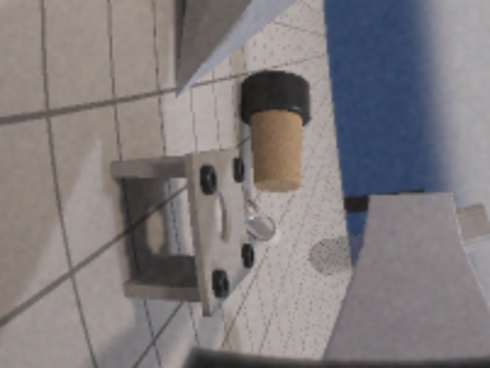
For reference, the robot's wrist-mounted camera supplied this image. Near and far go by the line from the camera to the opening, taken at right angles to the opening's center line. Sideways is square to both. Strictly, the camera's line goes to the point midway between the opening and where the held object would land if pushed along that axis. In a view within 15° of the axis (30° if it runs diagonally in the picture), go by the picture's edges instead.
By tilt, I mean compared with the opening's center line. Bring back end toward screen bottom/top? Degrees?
Toward screen bottom, 5.6°

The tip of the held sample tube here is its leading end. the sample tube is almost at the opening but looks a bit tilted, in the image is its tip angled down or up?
its tip is angled down.

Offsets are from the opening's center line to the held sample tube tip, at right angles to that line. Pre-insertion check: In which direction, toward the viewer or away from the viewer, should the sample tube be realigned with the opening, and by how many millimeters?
Toward the viewer, 23 mm

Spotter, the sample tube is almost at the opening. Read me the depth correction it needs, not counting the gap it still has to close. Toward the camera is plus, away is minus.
+23 mm

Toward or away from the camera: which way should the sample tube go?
Toward the camera

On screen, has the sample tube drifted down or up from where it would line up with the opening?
Down

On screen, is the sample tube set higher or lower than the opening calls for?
lower

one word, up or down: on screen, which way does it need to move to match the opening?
up
